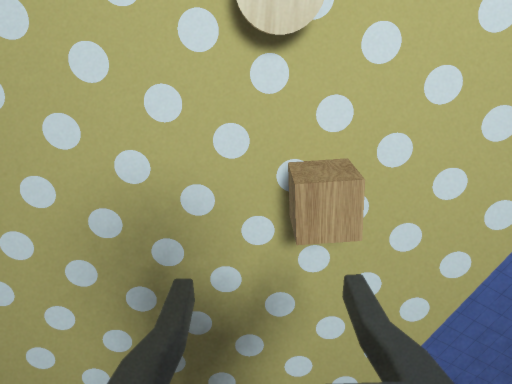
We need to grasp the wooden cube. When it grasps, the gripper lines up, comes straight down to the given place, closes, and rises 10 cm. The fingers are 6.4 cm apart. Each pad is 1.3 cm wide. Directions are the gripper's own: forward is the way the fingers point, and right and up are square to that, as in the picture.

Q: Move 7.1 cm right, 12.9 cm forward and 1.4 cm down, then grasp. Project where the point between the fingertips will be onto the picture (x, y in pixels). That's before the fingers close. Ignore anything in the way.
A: (353, 196)

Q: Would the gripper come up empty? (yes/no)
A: yes

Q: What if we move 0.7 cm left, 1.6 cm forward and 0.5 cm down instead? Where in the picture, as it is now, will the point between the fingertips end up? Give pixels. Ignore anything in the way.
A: (251, 277)

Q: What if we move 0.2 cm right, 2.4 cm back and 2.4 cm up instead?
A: (277, 276)

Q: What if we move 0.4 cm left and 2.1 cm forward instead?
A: (257, 262)

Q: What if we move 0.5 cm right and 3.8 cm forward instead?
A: (275, 243)
